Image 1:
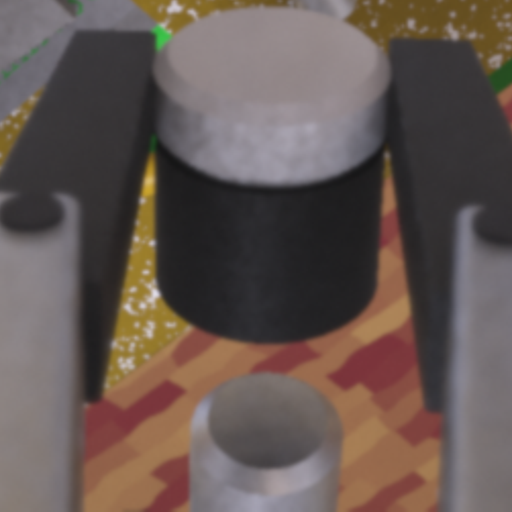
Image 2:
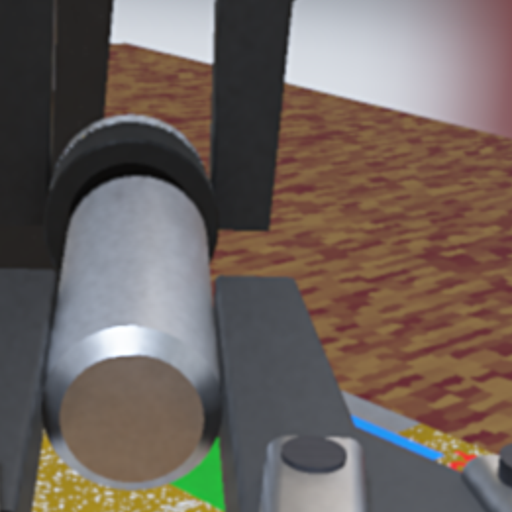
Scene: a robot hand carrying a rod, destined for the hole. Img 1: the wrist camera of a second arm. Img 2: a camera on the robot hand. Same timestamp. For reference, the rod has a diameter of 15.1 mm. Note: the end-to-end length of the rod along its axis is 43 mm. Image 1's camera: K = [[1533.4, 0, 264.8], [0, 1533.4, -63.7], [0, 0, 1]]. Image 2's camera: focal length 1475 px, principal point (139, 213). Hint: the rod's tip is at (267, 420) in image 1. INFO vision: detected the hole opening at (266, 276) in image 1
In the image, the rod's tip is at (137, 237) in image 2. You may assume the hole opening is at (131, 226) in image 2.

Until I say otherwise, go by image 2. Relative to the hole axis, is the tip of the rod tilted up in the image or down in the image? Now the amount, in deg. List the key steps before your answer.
Tip at (137, 237)
30 mm back along its center line: (133, 353)
If it were straight, that would be at (140, 306)
The difference has a component of 47.3 px down in the image
At about 10.73 px/mm, that's 47.3 / 10.73 = 4.4 mm
Its back end leans asin(4.4 / 30) = 8° that way, so its tip points up in the image
=> 8° up
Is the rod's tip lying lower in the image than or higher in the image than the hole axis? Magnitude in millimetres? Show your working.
Tip at (137, 237), hole at (131, 226)
Gap along the axis ≈ 15.6 mm
Pushed straight in, it lands at (135, 210)
Its miss has a component of 15.6 px up in the image
Scale that way ≈ 8.16 px/mm
Offset = 15.6 / 8.16 = 1.9 mm
=> 1.9 mm higher
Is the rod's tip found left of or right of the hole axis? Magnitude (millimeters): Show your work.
Tip at (137, 237), hole at (131, 226)
Gap along the axis ≈ 15.6 mm
Pushed straight in, it lands at (135, 210)
Its miss has a component of 4.6 px right
Scale that way ≈ 8.32 px/mm
Offset = 4.6 / 8.32 = 0.6 mm
=> 0.6 mm right
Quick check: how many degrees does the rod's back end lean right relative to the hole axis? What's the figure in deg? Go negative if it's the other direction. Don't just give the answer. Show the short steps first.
Tip at (137, 237)
30 mm back along its center line: (133, 353)
If it were straight, that would be at (140, 306)
The difference has a component of 6.8 px left
At about 11.1 px/mm, that's 6.8 / 11.1 = 0.6 mm
Its back end leans asin(0.6 / 30) = 1° that way, so its tip points right
=> -1
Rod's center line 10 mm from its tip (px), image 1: (264, 487)
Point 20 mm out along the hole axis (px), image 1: (262, 441)
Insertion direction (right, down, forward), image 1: [0.02, -0.92, -0.40]
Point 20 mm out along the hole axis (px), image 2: (132, 263)
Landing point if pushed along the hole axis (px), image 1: (271, 288)
